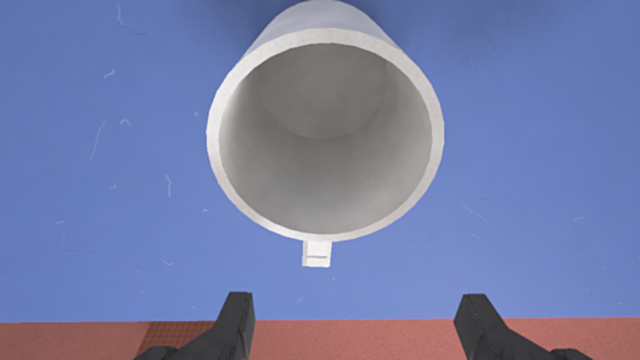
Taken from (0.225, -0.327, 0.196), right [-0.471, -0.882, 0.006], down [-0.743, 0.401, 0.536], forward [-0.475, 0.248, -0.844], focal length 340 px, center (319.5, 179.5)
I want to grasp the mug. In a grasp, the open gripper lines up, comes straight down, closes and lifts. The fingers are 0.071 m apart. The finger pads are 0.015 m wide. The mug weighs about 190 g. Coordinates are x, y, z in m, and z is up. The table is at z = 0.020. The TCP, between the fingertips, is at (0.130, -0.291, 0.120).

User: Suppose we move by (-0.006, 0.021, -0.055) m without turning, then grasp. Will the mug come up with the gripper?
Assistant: Yes.

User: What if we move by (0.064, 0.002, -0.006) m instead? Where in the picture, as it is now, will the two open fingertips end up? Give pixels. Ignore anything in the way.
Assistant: (119, 156) and (379, 160)

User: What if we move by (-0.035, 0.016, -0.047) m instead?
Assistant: (280, 277) and (415, 278)

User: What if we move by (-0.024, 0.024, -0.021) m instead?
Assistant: (247, 314) and (404, 315)
